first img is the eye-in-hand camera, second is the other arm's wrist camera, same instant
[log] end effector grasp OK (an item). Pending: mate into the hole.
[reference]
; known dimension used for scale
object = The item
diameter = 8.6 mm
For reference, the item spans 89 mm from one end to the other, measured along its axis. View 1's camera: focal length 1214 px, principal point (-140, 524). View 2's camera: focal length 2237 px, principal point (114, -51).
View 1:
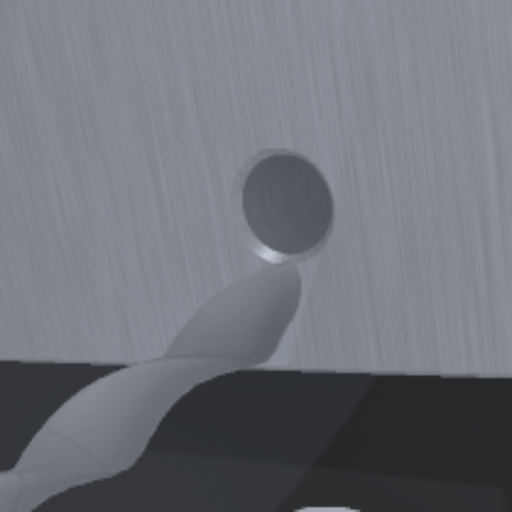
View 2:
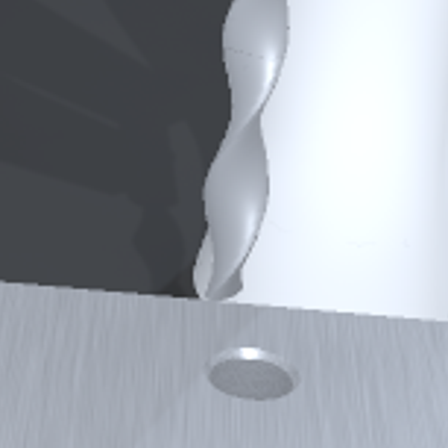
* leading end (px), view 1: (283, 296)
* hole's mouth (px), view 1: (280, 207)
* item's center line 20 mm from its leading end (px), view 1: (160, 388)
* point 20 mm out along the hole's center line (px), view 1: (161, 268)
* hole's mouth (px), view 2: (251, 373)
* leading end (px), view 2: (224, 290)
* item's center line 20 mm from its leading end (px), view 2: (241, 147)
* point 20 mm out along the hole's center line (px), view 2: (266, 237)
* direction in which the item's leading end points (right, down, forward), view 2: [-0.10, 0.96, 0.25]
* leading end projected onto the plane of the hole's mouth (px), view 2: (218, 342)
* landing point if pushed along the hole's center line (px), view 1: (326, 271)
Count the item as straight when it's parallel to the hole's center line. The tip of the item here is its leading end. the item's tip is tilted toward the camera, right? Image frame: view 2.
yes
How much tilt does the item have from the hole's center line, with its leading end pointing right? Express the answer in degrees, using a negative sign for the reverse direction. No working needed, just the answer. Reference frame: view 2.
-1
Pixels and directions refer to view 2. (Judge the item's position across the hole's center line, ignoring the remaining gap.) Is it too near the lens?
No
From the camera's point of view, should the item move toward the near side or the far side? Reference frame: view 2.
Toward the near side.
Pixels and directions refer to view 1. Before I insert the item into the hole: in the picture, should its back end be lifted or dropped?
Lifted
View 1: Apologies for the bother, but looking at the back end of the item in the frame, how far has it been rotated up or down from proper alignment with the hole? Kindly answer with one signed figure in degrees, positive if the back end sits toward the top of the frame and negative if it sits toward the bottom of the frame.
-5°
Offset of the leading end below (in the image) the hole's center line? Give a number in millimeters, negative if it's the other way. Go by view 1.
+8.4
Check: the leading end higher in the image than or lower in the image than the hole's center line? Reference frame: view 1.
lower
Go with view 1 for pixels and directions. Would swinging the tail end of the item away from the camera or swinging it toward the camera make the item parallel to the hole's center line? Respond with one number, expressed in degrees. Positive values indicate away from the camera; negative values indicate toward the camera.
-4
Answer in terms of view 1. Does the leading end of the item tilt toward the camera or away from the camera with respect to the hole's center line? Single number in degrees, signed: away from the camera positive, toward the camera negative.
-4
